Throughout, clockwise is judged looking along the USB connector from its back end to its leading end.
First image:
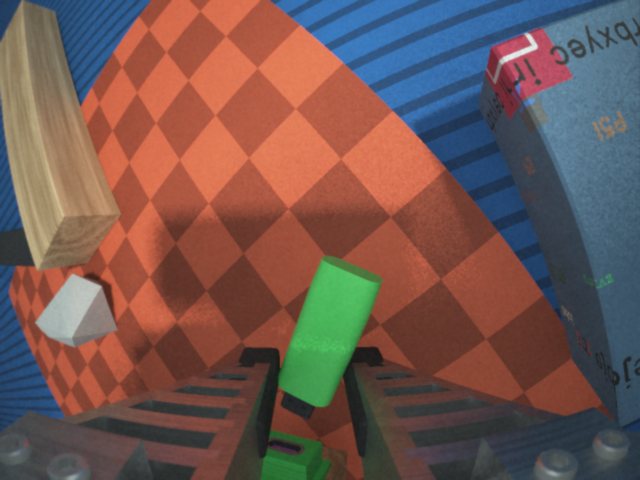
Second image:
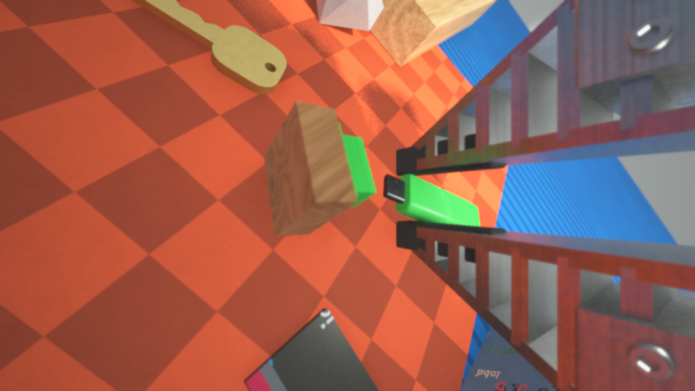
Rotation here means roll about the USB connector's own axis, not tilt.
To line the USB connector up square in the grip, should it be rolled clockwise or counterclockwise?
counterclockwise
